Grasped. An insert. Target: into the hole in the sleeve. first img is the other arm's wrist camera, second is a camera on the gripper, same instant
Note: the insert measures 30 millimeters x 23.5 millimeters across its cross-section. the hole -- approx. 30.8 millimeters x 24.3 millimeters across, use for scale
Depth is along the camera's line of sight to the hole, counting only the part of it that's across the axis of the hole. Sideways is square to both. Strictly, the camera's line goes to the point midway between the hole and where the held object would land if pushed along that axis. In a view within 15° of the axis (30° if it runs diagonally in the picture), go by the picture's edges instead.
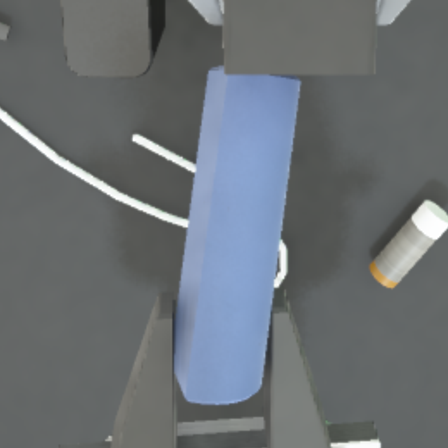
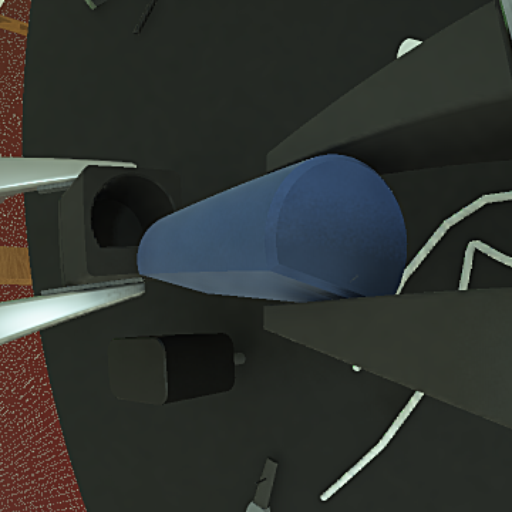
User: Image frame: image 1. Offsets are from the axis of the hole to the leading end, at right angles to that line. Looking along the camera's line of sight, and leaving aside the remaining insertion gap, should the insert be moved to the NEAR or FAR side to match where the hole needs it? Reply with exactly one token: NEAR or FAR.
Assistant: NEAR
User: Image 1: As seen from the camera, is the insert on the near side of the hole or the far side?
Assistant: far
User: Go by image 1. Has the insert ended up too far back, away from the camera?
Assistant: Yes
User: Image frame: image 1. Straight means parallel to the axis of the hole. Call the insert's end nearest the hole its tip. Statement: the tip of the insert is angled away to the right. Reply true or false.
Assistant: true
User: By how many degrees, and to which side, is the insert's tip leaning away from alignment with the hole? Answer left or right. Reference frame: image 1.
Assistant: 8 degrees, right
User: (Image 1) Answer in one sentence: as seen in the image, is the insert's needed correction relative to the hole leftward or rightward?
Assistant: Its needed correction is rightward.
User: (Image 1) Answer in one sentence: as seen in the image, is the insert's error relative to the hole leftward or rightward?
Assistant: Its error is leftward.
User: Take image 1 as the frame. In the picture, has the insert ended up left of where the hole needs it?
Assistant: Yes
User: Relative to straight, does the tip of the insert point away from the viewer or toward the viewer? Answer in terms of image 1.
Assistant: away
